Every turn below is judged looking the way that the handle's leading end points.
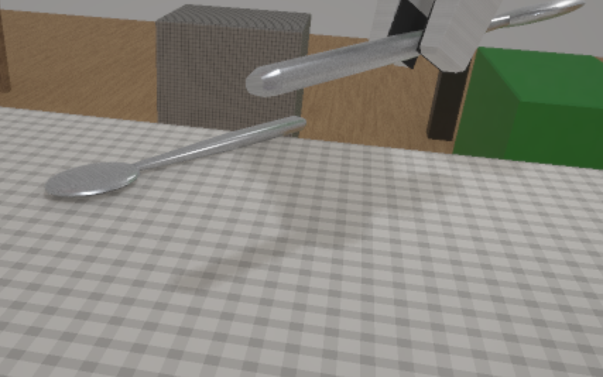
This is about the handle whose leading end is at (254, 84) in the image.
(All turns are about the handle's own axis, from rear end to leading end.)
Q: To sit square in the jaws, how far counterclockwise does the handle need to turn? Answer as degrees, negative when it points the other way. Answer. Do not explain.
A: 13
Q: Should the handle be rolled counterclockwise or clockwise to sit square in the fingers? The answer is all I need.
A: Counterclockwise
